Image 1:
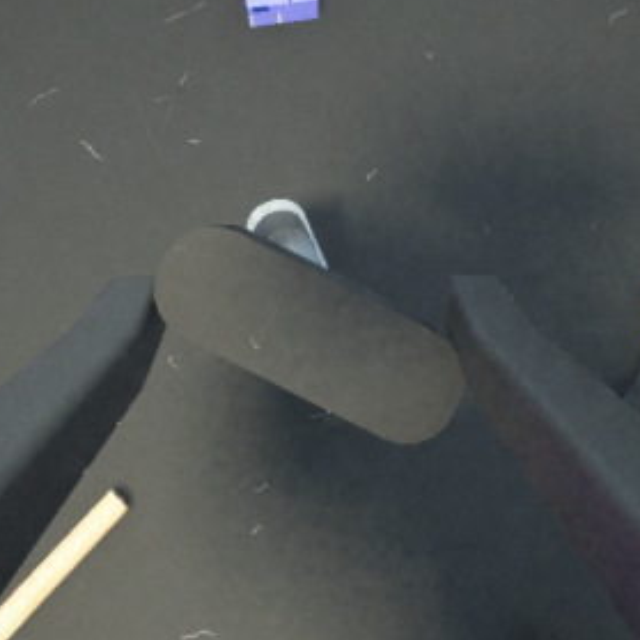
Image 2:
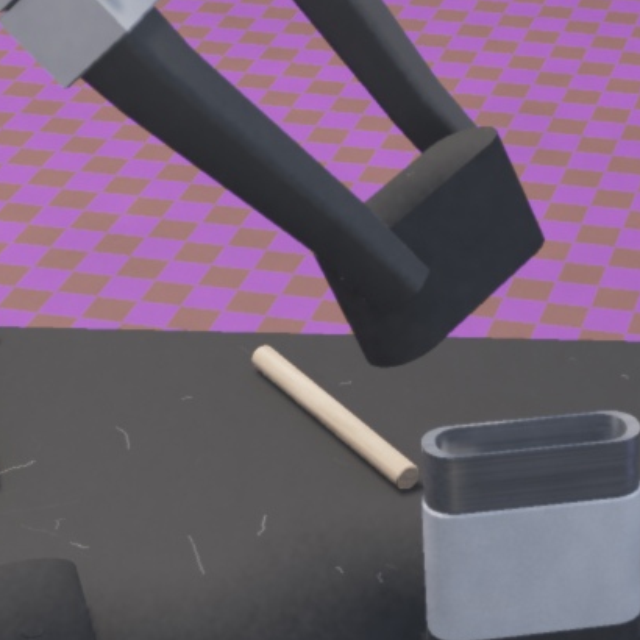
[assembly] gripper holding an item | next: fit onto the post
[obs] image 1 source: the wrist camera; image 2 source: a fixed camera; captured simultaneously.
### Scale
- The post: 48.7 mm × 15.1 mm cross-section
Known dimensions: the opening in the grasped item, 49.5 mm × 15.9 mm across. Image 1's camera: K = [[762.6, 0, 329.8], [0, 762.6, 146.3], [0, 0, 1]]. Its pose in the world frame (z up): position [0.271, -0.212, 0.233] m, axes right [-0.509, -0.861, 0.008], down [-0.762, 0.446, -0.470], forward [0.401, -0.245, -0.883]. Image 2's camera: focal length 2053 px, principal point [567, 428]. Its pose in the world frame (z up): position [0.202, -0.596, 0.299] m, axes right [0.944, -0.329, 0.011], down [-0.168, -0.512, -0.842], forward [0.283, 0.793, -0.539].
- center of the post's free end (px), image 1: [302, 288]
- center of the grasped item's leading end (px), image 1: [308, 312]
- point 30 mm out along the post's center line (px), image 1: [285, 248]
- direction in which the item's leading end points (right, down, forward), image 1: [-0.03, 0.09, 1.00]
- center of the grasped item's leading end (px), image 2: [458, 298]
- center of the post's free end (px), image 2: [531, 433]
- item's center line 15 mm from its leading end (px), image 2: [429, 238]
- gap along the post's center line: 33.6 mm
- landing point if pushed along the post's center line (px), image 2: [463, 439]
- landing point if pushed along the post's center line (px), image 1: [324, 347]
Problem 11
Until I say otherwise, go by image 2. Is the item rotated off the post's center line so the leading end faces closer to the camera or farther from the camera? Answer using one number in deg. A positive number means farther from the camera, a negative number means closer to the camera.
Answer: 1.2
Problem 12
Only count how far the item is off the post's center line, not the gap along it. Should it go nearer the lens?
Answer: No
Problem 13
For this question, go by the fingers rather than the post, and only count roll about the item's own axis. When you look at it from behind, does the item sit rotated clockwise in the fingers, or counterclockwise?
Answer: clockwise
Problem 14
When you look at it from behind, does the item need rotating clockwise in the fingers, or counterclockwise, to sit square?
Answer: counterclockwise
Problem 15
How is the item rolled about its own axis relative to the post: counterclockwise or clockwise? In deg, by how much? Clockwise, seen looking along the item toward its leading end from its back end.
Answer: 39.9° counterclockwise
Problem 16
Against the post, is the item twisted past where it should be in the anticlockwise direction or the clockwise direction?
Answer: anticlockwise
